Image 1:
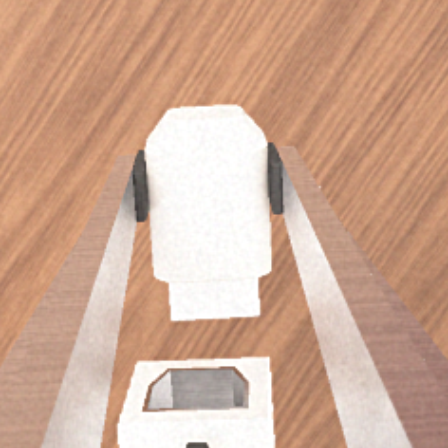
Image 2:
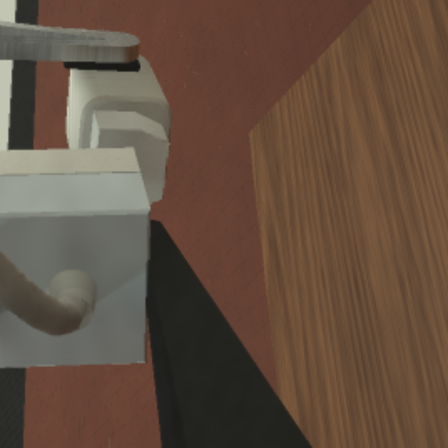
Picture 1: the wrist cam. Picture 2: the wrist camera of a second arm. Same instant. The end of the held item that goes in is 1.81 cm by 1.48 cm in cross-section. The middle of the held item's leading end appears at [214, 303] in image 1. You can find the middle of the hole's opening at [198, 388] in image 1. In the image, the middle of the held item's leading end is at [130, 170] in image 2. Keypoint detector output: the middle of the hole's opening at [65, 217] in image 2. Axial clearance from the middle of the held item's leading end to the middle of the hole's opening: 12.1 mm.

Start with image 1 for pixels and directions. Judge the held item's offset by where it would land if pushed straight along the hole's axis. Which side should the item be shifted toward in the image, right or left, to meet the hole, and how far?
Left, 5 mm
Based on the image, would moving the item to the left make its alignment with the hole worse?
No
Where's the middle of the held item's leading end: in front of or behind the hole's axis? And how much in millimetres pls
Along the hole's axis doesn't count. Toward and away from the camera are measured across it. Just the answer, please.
13 mm behind
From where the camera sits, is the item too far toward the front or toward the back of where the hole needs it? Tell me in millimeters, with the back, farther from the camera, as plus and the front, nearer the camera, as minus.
+13 mm
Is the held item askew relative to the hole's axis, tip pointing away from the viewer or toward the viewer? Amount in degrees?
2 degrees away
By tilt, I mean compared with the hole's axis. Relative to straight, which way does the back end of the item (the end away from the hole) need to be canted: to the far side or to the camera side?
Far side
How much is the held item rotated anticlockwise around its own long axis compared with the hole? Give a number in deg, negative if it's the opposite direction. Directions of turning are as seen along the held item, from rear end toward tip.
4
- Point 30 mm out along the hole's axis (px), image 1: [187, 246]
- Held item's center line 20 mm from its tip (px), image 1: [209, 215]
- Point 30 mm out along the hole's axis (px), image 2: [59, 149]
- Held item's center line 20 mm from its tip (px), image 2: [117, 128]
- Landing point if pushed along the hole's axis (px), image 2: [138, 199]
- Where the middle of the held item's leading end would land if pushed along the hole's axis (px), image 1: [218, 355]
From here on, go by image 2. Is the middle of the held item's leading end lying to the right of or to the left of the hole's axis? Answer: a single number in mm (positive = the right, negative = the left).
14
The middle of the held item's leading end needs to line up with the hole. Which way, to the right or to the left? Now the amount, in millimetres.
14 mm left
